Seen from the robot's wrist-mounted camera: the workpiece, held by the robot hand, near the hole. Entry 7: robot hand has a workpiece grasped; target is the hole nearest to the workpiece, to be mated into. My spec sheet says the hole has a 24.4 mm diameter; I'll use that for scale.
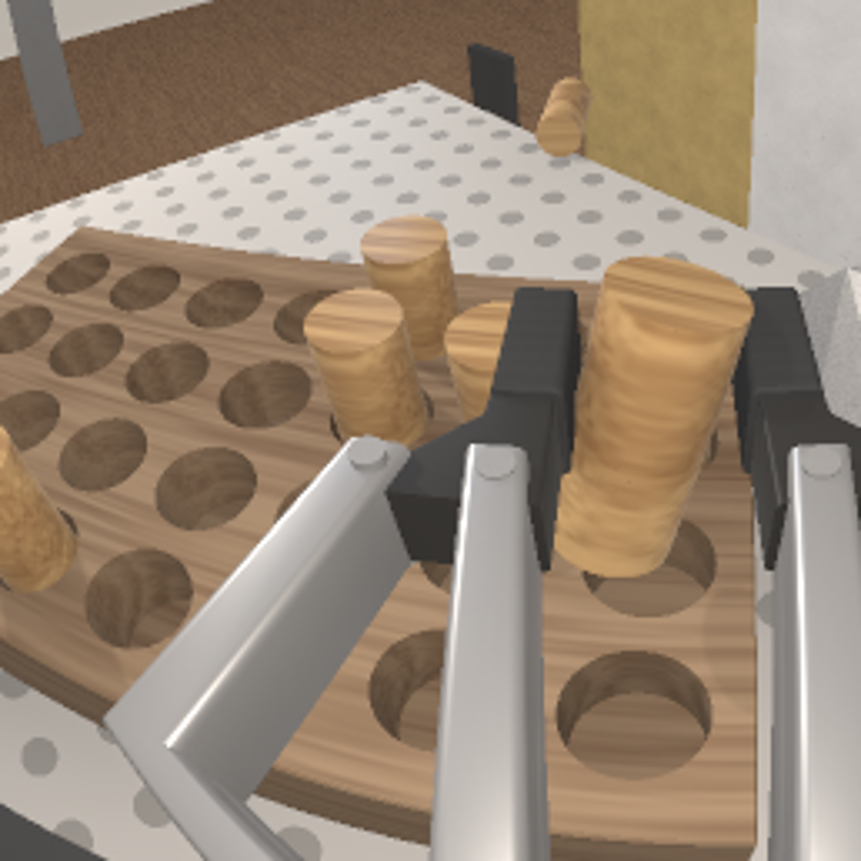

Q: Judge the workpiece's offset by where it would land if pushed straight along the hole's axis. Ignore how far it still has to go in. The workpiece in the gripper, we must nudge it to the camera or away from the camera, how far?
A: Away from the camera, 2.7 mm.
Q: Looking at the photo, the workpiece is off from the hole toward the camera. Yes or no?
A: Yes
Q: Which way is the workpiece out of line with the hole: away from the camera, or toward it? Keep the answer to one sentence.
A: It is out of line toward the camera.
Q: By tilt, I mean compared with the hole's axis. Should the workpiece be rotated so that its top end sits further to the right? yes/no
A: no
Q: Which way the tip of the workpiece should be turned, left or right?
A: It should be turned to the right.
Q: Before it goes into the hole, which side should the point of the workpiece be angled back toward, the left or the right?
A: It should be angled back toward the right.
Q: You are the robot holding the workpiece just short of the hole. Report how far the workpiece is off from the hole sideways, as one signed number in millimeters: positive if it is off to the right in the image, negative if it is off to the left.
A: -6.6 mm
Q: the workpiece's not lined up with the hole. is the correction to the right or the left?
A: to the right
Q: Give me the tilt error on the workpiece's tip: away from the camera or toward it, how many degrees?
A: Toward the camera, 9°
